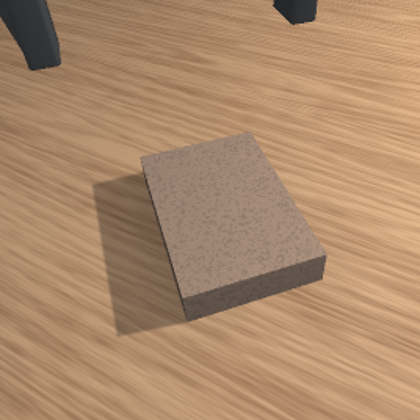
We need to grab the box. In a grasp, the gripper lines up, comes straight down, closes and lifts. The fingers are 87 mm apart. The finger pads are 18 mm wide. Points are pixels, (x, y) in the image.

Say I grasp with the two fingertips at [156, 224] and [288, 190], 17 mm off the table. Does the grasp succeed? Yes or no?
Yes
